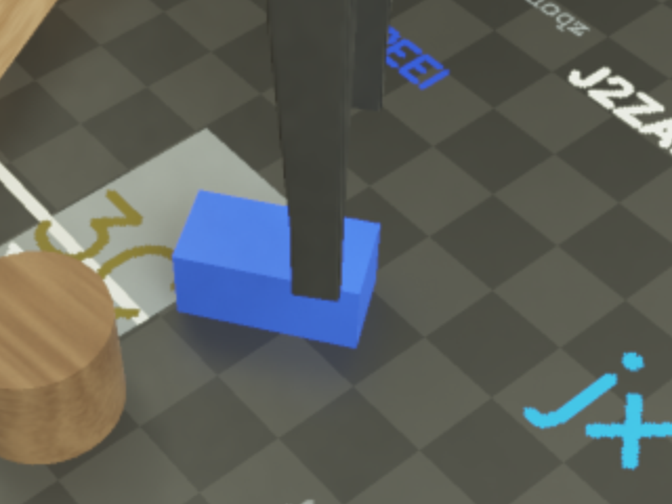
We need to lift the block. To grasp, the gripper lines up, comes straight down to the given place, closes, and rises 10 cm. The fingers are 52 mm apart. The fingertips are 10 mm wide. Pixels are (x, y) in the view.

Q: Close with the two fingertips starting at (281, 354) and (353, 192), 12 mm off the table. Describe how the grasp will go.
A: It's held firmly, and lifts cleanly.
